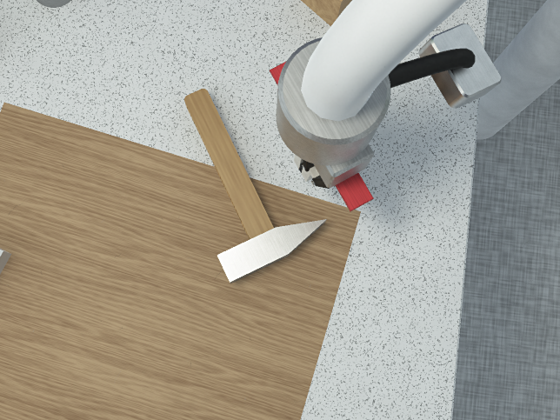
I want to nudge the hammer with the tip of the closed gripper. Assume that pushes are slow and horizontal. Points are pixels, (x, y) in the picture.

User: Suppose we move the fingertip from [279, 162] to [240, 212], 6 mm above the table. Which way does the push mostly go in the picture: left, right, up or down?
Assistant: down

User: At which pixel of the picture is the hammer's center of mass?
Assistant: [261, 242]

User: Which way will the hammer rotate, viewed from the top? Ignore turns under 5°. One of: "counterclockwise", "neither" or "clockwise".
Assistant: counterclockwise
